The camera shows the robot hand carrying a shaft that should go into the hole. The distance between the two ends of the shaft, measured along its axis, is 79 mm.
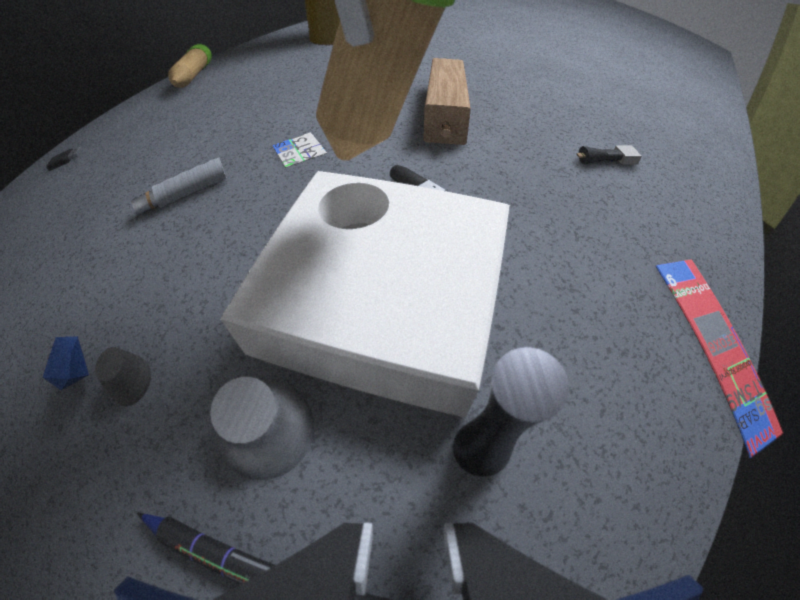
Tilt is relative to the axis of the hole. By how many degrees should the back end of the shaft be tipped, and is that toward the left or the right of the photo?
18.2°, toward the left.

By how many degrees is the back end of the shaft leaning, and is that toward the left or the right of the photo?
18.2°, toward the right.

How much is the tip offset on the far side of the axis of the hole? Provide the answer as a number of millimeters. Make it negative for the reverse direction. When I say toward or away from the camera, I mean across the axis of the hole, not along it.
2.0

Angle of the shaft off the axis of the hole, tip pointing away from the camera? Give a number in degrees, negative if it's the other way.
7.1

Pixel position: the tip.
(343, 155)

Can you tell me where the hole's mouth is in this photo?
(353, 204)

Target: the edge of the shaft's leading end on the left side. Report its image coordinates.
(335, 154)

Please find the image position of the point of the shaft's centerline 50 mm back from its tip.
(383, 36)

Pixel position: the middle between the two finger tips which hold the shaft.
(384, 34)

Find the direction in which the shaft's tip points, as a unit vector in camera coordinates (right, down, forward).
[-0.33, 0.51, 0.79]

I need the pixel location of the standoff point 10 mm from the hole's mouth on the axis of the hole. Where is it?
(351, 185)

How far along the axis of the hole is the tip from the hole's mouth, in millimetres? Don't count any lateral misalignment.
23.5 mm

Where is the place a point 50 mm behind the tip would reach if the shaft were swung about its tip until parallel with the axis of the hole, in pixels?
(330, 27)

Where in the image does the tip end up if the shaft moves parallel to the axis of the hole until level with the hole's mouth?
(349, 201)
